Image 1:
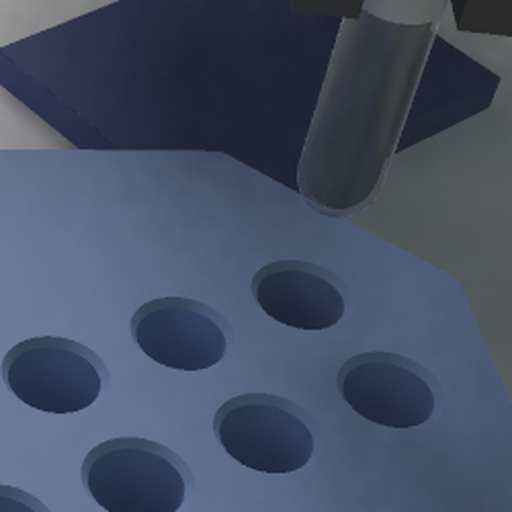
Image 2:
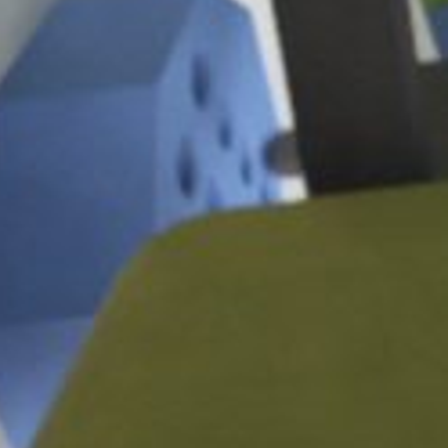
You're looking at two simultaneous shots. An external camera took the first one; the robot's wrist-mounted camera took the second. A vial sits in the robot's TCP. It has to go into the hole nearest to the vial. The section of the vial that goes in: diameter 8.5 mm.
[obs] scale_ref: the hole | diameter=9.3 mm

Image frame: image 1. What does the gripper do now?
It's lined up and straight, so guide it straight in.
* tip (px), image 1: (329, 207)
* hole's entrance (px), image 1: (302, 294)
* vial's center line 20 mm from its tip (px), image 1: (384, 38)
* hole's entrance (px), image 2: (189, 164)
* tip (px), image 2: (259, 156)
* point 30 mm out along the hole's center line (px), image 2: (372, 142)
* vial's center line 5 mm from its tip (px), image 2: (289, 153)
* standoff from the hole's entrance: 12 mm
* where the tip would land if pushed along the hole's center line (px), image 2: (189, 164)
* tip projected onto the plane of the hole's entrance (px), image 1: (302, 292)
